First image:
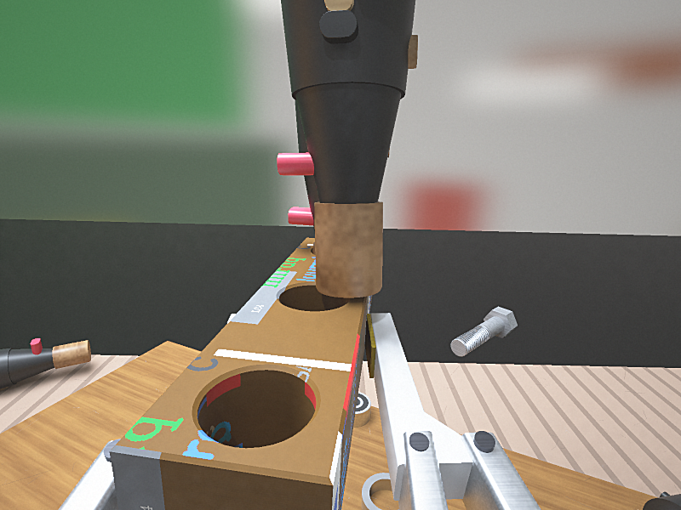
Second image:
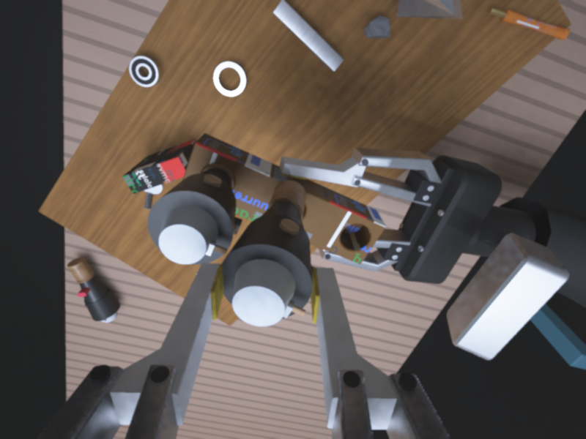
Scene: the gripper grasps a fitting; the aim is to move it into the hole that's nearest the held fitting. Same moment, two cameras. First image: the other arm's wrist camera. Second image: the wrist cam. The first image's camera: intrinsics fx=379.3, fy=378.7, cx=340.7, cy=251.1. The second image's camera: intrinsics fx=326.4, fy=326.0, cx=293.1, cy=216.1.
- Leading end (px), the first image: (348, 288)
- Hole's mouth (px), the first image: (313, 295)
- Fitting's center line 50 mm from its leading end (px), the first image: (348, 127)
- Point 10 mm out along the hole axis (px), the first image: (314, 265)
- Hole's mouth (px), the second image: (290, 210)
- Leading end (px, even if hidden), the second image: (290, 195)
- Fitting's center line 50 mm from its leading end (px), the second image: (278, 234)
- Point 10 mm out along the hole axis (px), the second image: (290, 217)
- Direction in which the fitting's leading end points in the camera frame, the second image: [0.11, -0.47, 0.88]
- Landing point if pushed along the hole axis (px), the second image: (290, 194)
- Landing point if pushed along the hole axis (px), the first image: (348, 292)
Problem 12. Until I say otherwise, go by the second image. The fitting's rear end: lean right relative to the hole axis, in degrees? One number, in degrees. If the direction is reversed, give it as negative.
-7
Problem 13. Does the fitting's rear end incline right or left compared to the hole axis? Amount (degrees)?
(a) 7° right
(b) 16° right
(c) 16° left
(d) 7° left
d
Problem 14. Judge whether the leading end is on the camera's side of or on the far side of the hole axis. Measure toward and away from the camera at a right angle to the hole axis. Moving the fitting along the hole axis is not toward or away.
Camera's side
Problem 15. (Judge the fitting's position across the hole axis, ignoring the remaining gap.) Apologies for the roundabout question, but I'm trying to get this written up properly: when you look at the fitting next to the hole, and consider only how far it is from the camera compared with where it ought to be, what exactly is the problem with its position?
It's too close to the camera
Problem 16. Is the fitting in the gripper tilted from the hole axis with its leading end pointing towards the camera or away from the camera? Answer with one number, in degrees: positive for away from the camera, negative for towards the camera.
-1
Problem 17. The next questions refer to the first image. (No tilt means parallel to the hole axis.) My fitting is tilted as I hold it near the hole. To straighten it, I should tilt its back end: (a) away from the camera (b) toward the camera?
b
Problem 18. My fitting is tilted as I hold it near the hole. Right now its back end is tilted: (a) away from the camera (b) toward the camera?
a
